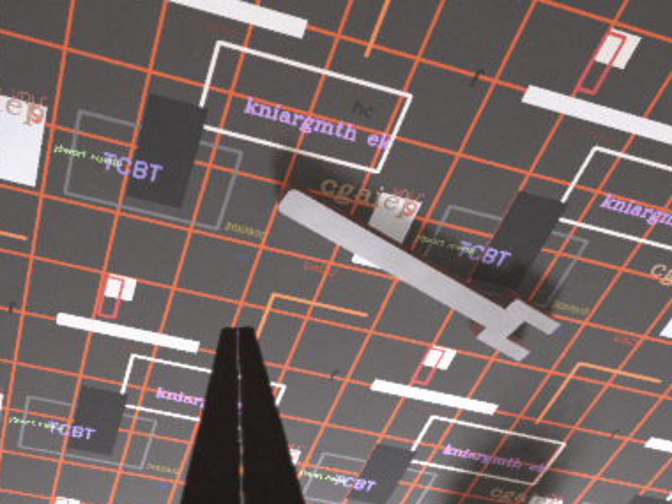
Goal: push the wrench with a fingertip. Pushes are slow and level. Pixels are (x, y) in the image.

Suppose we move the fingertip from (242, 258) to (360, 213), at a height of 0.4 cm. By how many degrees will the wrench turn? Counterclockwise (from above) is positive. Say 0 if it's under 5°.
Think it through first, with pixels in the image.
In the image, it goes mostly right.
The center of mass is at (429, 277).
The push's line passes above the center of mass.
Pushing right, above the center of mass, turns it clockwise.
Answer: -13
